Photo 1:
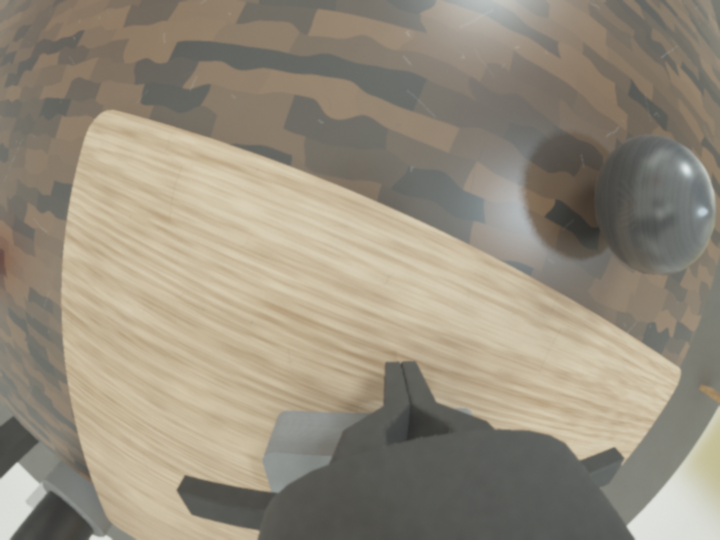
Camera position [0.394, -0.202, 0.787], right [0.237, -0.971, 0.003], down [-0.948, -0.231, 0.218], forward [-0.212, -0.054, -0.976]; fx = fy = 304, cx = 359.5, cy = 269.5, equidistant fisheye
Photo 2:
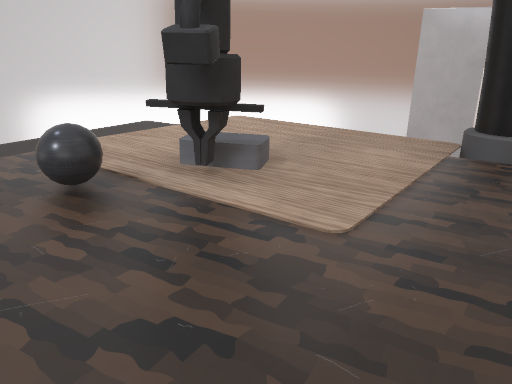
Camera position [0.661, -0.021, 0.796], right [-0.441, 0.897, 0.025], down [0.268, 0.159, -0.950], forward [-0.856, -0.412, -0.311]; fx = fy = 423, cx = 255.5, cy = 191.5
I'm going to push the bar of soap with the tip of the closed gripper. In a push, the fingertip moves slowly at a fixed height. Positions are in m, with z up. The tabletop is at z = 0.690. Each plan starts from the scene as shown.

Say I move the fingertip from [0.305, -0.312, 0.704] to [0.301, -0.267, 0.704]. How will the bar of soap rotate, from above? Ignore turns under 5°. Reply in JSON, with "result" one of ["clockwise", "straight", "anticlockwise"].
{"result": "straight"}

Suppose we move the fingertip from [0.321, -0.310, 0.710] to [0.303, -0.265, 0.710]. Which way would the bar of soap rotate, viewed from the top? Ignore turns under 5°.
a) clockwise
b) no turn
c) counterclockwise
b

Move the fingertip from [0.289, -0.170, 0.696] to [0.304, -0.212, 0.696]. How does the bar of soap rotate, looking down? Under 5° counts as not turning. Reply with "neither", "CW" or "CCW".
CW

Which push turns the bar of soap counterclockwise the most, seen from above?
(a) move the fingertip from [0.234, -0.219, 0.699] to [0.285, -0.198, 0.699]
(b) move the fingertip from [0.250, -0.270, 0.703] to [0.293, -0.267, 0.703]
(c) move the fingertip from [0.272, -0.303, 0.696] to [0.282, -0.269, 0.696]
(b)

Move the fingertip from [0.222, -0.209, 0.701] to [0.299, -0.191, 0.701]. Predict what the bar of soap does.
It slides, and turns clockwise by about 45° (seen from above).

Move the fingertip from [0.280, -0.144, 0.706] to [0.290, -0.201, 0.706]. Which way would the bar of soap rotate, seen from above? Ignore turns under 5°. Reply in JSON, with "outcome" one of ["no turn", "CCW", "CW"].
{"outcome": "no turn"}

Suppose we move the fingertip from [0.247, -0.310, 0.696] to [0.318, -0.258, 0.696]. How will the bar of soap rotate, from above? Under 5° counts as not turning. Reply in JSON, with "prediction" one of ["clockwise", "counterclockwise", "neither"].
{"prediction": "counterclockwise"}

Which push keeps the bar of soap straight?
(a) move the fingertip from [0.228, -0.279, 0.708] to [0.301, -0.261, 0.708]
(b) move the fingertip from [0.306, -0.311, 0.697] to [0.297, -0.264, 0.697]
(b)

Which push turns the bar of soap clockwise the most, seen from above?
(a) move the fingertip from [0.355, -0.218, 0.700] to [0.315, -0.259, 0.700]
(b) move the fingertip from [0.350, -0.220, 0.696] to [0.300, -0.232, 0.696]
(a)
